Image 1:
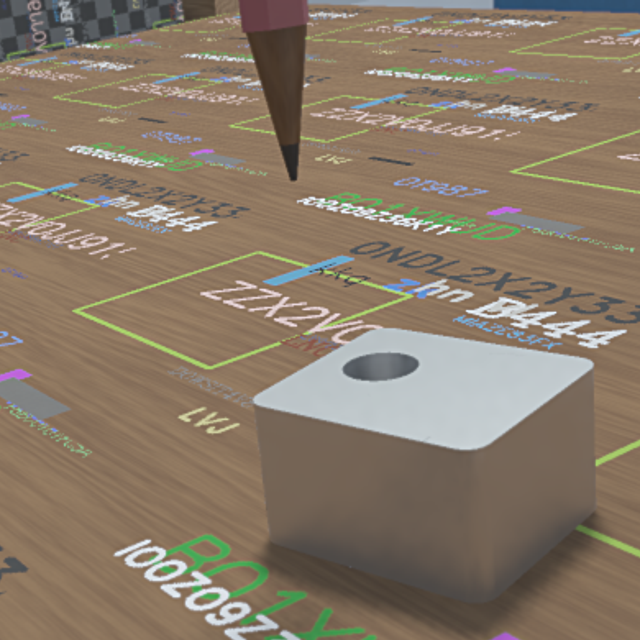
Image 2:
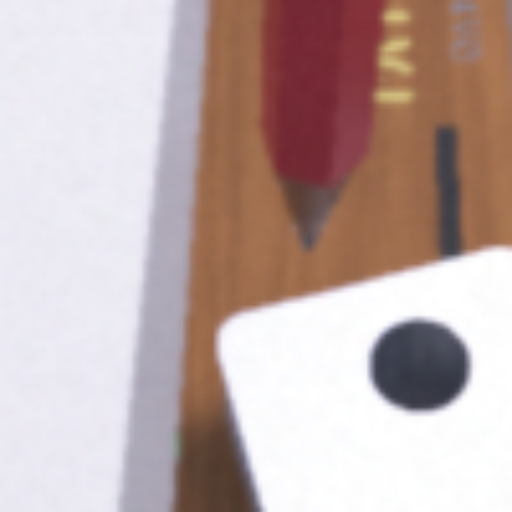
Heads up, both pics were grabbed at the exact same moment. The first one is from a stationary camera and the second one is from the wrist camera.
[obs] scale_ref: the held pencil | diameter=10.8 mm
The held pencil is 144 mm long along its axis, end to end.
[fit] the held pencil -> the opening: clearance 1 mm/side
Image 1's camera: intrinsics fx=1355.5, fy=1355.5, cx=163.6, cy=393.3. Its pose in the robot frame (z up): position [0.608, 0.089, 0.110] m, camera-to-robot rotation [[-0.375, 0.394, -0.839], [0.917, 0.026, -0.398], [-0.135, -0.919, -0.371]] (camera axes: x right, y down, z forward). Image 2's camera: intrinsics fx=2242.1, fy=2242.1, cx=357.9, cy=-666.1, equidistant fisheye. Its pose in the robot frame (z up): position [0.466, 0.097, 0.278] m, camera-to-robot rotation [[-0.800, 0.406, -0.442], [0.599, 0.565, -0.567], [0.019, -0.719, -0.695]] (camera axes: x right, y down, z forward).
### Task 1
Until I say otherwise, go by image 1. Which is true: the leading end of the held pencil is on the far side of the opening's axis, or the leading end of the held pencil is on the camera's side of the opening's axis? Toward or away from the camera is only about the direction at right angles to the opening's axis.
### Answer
Camera's side
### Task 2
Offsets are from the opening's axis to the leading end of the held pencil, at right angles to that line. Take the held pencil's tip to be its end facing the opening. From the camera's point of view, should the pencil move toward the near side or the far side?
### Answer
Toward the far side.
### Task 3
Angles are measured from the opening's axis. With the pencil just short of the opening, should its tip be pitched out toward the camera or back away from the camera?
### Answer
Back away from the camera
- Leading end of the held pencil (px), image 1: (293, 180)
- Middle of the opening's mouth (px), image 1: (380, 366)
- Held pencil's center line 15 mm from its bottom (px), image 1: (282, 81)
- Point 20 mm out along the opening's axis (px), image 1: (371, 251)
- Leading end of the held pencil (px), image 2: (307, 246)
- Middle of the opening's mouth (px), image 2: (420, 365)
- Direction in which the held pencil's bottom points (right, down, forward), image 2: [-0.05, 0.76, 0.65]
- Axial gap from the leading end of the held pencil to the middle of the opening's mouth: 34.7 mm
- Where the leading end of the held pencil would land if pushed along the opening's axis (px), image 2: (307, 358)
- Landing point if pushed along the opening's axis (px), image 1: (314, 388)
